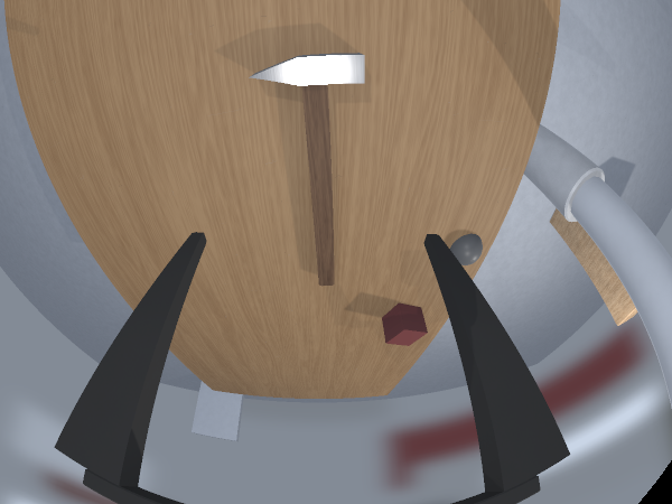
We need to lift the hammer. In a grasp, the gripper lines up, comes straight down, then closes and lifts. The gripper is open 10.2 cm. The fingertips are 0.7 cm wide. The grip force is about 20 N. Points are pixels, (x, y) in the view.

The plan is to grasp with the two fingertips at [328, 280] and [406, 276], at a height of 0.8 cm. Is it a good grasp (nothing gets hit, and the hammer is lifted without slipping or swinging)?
No
